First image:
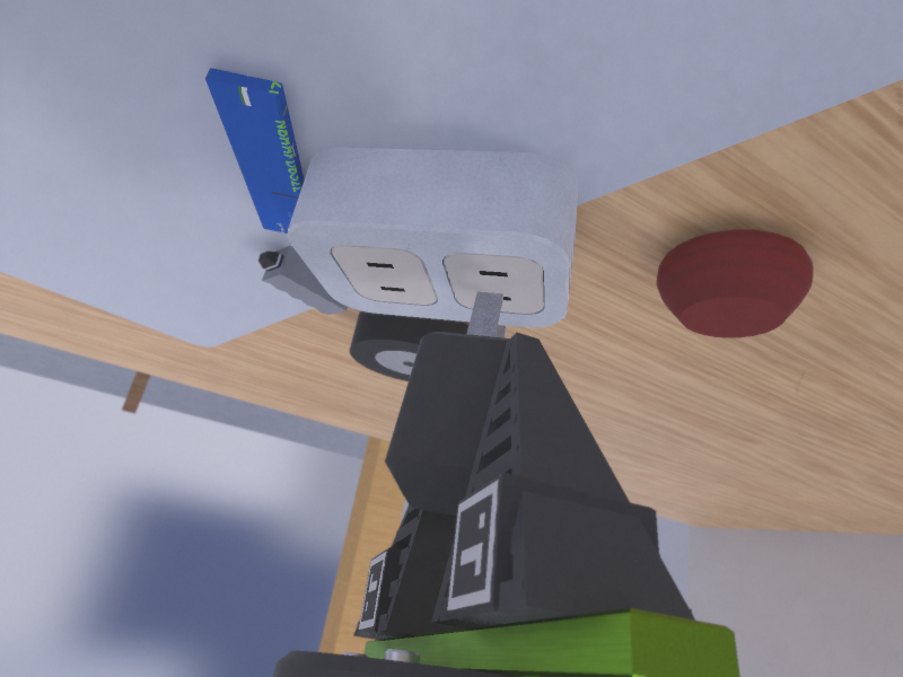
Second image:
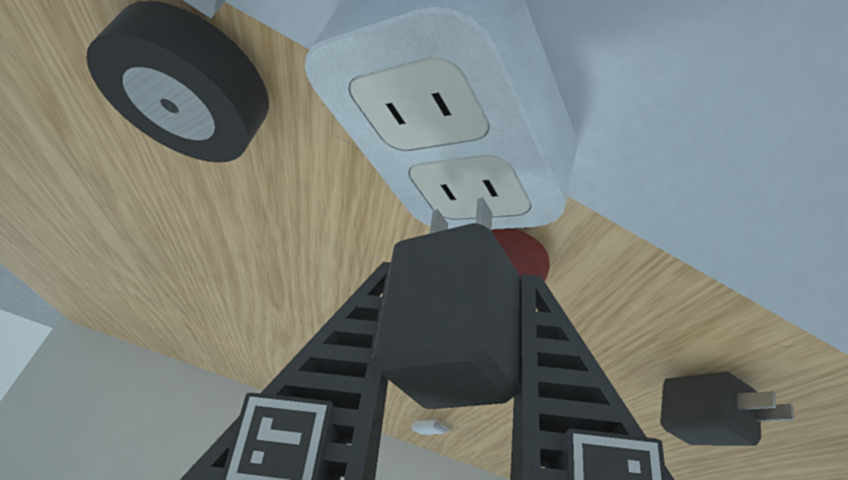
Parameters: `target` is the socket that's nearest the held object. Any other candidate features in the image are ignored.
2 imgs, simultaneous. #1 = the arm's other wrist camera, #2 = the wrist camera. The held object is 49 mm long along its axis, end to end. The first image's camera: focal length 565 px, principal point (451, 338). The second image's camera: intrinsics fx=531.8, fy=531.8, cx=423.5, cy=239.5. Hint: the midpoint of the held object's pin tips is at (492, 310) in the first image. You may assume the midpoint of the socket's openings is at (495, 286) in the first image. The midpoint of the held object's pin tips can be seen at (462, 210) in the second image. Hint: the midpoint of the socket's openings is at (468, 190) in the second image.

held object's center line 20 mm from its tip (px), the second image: (456, 273)
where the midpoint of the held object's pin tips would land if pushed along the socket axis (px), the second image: (468, 190)
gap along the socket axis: 6.7 mm
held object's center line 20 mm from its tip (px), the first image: (477, 378)
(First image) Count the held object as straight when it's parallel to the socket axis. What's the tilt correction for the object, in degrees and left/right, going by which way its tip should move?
2.5° left
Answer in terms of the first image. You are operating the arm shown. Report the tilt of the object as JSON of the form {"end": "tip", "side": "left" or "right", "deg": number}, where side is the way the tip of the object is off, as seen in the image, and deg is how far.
{"end": "tip", "side": "right", "deg": 2.5}
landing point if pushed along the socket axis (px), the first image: (496, 286)
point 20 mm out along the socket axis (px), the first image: (483, 359)
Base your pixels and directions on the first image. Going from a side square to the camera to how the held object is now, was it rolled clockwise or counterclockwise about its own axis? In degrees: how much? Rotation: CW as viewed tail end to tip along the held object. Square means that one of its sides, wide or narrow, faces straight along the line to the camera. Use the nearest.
11.5° counterclockwise
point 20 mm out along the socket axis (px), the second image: (448, 252)
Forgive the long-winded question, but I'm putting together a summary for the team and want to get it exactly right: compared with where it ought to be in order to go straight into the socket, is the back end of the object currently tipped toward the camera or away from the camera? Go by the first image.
Toward
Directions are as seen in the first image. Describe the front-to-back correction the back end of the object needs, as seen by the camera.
Leaning away from the camera
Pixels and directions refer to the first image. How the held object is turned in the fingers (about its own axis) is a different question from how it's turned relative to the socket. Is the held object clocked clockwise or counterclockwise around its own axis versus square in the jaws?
counterclockwise
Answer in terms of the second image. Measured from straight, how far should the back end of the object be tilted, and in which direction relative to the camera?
7.5°, away from the camera
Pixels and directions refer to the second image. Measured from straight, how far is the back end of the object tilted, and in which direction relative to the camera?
7.5°, toward the camera
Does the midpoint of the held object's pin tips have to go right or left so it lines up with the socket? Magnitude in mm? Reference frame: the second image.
0.0 mm
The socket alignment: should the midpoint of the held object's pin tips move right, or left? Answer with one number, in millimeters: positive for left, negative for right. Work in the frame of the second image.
0.0
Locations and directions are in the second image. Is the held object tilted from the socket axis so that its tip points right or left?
left
